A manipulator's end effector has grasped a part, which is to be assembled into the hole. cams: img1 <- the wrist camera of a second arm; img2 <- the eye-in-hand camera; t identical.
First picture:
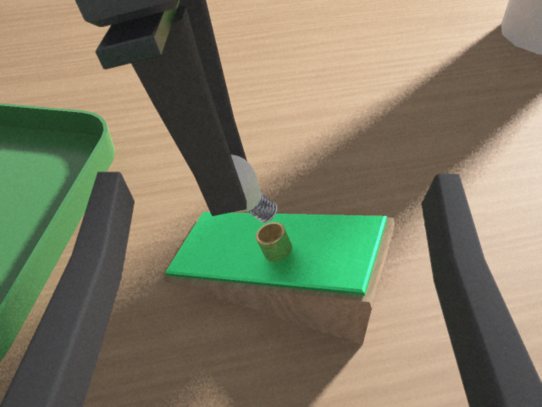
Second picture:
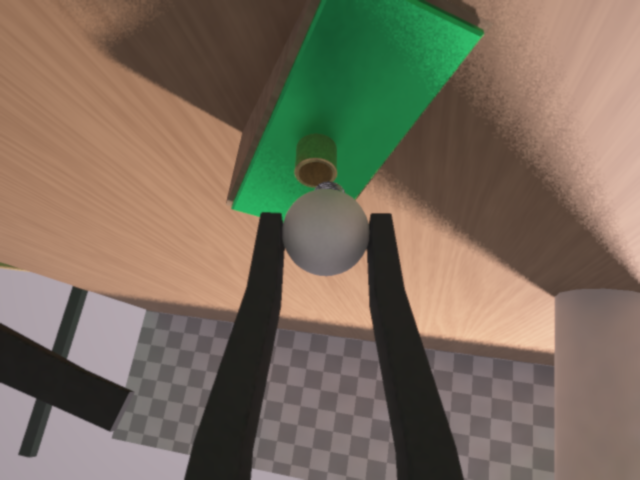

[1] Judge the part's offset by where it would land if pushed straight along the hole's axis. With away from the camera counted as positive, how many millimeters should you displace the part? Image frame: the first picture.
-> -4.2 mm
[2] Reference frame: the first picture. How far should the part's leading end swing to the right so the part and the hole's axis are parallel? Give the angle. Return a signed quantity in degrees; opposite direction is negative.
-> -24.6
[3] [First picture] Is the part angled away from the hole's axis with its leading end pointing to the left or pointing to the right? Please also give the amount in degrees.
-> 24.6° right
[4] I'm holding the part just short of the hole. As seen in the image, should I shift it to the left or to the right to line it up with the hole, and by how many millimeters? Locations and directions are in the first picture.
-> To the left, 3.8 mm
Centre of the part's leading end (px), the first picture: x=269, y=213
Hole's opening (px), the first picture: x=269, y=232
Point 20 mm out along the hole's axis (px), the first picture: x=256, y=203
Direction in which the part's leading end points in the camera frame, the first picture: [0.69, 0.52, 0.50]
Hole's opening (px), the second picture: x=315, y=174
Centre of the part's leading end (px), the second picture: x=329, y=195
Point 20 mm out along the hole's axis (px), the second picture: x=314, y=217
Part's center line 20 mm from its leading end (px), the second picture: x=326, y=221
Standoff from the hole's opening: 7.9 mm
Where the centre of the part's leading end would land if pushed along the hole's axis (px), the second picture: x=329, y=179
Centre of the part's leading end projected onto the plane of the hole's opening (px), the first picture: x=274, y=224
